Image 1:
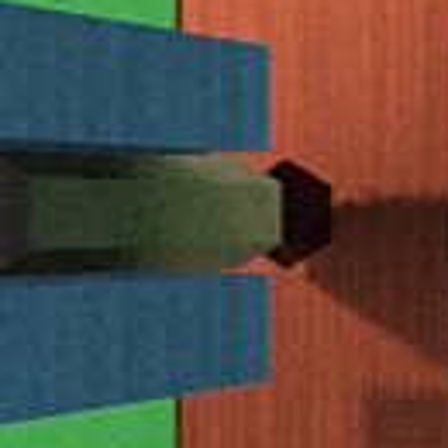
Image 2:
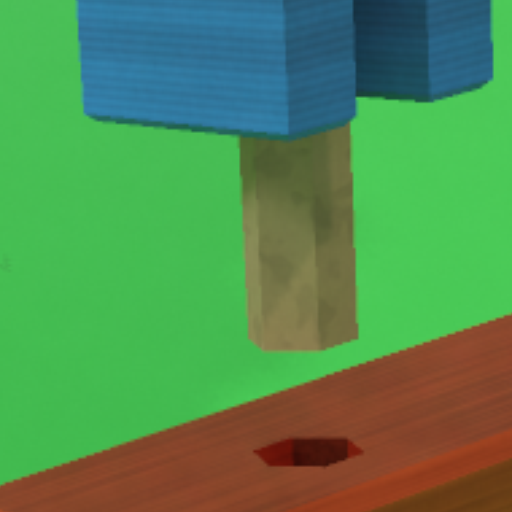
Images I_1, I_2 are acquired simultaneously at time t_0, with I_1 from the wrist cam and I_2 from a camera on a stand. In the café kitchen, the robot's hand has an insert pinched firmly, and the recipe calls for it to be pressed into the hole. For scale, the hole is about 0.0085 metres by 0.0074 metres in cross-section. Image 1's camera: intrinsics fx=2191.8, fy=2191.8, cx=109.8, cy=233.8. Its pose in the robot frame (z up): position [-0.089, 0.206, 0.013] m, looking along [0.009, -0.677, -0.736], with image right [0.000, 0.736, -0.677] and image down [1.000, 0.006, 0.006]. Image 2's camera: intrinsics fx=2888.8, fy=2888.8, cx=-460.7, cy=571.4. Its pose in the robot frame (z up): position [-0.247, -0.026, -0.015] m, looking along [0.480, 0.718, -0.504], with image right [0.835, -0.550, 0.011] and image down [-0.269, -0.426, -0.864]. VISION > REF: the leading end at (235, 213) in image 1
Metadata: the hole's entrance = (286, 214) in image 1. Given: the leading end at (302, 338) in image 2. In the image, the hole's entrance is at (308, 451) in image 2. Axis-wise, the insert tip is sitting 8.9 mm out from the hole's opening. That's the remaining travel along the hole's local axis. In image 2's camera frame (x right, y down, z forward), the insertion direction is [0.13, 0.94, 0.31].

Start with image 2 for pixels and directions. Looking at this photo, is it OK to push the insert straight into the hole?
Yes. It's lined up and straight, so push it straight in.
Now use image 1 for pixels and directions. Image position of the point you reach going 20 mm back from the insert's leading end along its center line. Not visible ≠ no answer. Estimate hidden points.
(101, 213)
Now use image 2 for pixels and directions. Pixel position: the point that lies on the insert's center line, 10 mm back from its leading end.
(297, 208)
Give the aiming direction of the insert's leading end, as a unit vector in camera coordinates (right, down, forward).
[0.12, 0.94, 0.31]
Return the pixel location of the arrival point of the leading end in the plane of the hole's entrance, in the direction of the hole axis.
(308, 452)
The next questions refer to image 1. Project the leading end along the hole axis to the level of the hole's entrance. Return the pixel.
(285, 213)
